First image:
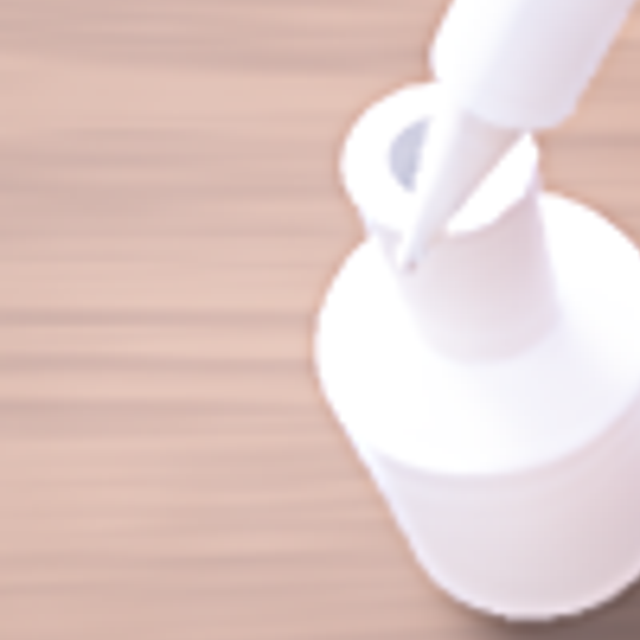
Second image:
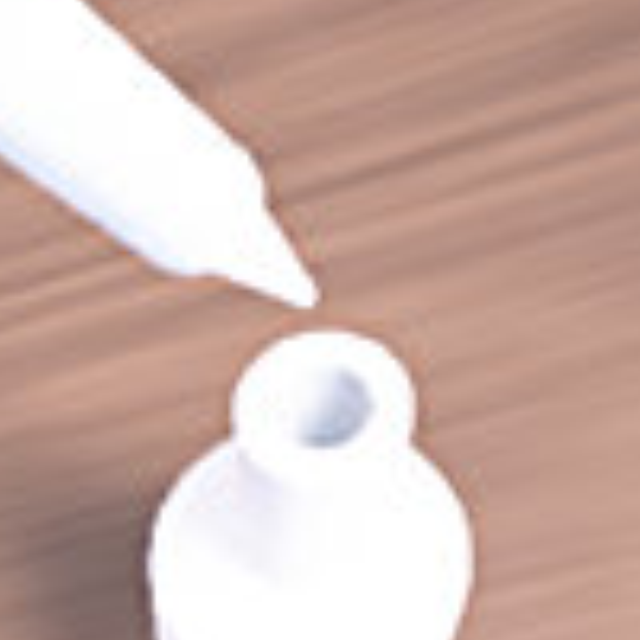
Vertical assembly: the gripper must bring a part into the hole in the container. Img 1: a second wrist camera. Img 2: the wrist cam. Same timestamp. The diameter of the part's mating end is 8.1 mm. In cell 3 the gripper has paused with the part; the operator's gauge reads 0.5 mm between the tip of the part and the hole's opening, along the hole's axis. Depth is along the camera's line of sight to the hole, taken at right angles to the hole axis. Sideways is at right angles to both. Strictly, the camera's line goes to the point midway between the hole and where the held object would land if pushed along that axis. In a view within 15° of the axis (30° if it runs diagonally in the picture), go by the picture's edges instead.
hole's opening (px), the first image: (440, 156)
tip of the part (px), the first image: (405, 265)
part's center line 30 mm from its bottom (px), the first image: (521, 48)
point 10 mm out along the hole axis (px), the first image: (420, 92)
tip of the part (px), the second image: (305, 295)
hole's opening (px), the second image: (323, 406)
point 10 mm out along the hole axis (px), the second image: (329, 350)
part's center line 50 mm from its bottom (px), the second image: (71, 108)
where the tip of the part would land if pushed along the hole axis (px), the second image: (305, 298)
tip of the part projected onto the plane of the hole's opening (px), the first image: (406, 268)
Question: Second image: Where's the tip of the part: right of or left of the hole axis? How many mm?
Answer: left, 2.6 mm
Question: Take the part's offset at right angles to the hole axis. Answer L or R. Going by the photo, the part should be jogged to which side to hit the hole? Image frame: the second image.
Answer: R
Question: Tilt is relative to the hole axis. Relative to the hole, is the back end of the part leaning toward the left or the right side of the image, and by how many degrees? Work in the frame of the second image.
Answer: Toward the left side, 21 degrees
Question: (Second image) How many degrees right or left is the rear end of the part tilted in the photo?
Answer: 21° left.
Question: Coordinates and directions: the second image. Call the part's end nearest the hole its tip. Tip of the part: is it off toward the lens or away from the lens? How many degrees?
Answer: Away from the lens, 17°
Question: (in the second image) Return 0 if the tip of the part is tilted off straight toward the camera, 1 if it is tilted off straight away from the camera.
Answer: 1
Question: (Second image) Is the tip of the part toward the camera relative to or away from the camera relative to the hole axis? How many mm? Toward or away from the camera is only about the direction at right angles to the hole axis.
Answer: away, 11.9 mm
